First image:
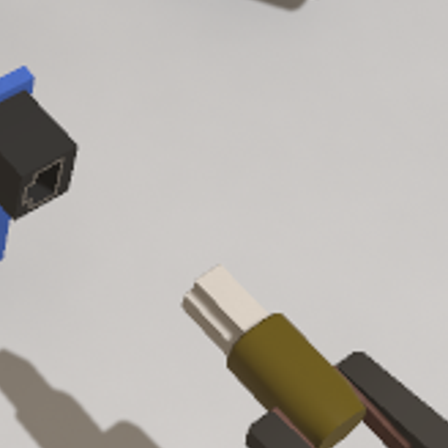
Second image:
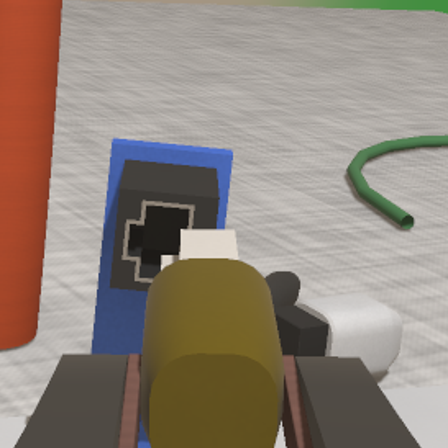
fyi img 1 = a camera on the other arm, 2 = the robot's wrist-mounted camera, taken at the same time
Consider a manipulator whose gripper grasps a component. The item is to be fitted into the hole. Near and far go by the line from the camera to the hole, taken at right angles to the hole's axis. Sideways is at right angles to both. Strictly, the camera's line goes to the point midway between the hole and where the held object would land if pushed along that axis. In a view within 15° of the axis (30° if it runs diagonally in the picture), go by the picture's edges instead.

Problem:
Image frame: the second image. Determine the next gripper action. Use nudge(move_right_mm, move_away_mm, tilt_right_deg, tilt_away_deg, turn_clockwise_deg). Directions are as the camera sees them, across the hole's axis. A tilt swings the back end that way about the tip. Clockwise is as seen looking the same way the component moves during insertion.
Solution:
nudge(-5.8, 9.6, 0, 0, 5)
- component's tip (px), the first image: x=202, y=286
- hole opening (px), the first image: x=45, y=183
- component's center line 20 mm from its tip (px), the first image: x=269, y=357
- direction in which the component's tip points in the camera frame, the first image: [-0.57, -0.70, 0.43]
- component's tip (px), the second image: x=206, y=274
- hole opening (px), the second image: x=164, y=243
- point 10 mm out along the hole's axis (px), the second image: x=163, y=263
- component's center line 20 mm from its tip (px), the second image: x=209, y=335
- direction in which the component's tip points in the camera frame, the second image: [-0.03, -0.15, 0.99]
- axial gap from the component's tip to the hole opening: 43.8 mm
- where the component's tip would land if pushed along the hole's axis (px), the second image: x=202, y=183
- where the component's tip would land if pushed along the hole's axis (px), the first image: x=69, y=145
